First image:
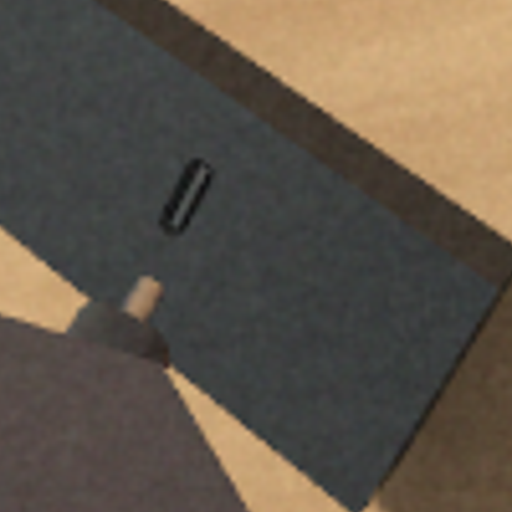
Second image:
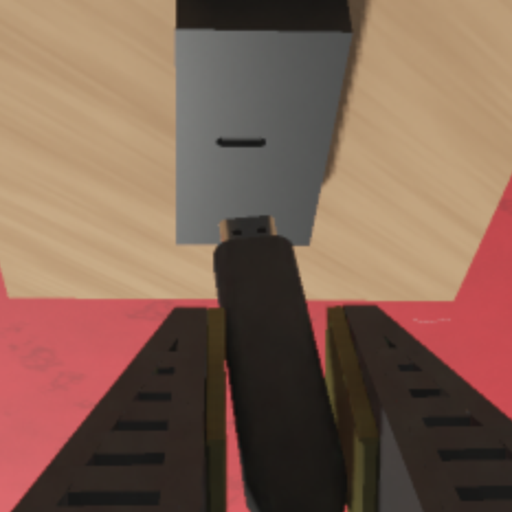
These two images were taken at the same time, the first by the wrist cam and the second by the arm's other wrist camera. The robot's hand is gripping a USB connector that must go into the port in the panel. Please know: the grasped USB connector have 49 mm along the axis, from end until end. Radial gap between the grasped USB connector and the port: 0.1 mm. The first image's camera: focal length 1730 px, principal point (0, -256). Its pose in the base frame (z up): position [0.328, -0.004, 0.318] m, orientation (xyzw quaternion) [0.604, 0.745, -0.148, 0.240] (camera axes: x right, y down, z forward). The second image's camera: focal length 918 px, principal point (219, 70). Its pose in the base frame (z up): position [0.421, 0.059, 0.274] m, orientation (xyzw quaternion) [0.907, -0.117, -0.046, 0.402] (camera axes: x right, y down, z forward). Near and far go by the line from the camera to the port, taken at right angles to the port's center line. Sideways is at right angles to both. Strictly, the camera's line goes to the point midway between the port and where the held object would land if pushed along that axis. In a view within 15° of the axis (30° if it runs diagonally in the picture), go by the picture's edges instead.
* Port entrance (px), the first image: (185, 198)
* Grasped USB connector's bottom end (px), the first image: (137, 316)
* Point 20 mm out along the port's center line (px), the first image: (77, 269)
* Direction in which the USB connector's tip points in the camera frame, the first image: [0.38, -0.26, 0.89]
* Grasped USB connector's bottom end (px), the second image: (246, 222)
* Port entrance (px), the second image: (241, 142)
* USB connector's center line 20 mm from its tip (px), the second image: (266, 327)
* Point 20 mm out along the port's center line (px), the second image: (244, 244)
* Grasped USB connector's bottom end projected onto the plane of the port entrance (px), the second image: (242, 118)
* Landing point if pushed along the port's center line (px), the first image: (240, 240)

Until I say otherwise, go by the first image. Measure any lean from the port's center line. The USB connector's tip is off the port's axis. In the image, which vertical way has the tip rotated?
Up

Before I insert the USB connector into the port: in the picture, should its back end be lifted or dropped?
Lifted

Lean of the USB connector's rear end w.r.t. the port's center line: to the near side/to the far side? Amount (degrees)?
1° to the near side

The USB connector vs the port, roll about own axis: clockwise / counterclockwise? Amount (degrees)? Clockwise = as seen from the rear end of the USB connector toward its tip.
3° counterclockwise

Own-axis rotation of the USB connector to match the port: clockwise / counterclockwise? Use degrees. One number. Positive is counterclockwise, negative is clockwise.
-3

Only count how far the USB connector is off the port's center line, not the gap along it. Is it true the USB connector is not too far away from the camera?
Yes

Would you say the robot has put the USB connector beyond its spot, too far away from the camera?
No

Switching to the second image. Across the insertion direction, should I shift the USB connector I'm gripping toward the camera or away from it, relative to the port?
I should shift it away from the camera.

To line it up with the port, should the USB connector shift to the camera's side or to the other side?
the other side
